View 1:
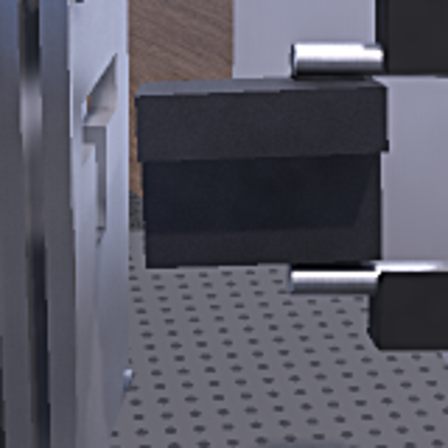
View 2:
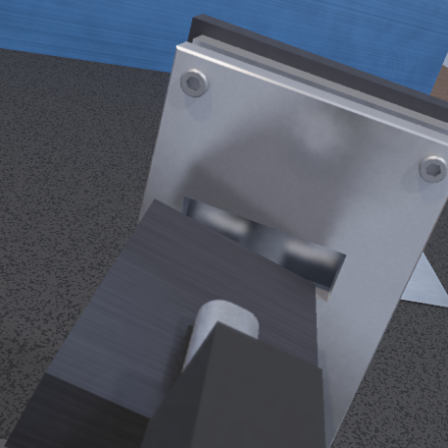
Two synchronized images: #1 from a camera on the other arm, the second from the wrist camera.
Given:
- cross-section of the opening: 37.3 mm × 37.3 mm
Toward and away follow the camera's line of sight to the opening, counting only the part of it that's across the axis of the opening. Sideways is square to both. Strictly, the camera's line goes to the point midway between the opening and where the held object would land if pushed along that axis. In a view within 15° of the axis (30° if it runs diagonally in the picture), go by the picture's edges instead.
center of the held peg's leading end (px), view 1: (142, 177)
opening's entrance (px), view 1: (101, 159)
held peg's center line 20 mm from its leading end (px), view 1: (238, 173)
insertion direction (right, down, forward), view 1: [-0.97, -0.07, 0.24]
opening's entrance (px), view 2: (243, 293)
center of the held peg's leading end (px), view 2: (194, 309)
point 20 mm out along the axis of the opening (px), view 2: (217, 350)
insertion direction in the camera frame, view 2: [0.13, -0.37, 0.92]
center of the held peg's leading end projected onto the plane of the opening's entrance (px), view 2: (210, 282)
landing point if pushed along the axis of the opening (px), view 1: (93, 173)
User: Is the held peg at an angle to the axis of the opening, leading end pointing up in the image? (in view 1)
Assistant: no
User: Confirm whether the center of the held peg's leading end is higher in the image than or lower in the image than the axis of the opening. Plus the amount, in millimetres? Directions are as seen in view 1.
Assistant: lower, 3.2 mm
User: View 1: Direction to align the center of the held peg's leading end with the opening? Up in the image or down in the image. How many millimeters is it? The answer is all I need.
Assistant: up, 3.2 mm
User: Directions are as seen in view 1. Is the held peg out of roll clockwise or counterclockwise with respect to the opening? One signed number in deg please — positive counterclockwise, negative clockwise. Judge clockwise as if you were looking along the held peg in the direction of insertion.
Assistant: -14
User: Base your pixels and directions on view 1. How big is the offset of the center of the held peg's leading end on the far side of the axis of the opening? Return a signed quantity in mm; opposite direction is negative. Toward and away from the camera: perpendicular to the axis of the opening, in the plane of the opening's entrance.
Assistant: -7.3
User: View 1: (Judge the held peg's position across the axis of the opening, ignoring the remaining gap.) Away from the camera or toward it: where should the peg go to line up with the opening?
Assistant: Away from it
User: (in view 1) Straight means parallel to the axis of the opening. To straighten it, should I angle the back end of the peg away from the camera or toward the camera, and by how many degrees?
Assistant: Toward the camera, 6 degrees
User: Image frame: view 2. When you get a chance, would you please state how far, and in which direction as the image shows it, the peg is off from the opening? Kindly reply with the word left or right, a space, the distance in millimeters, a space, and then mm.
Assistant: left 7.9 mm
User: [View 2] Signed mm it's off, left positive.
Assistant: 7.9 mm
